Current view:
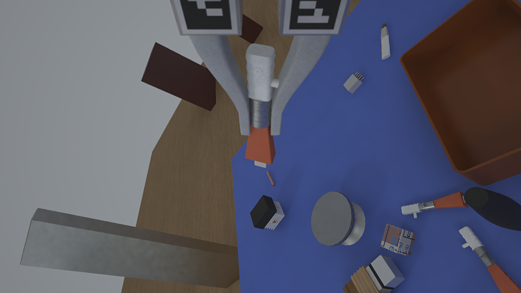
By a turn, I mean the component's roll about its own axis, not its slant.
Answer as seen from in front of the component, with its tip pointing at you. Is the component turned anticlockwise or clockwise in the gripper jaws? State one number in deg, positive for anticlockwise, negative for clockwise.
+17.3
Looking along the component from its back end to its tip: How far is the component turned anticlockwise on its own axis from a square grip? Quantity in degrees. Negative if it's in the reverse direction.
-17.3
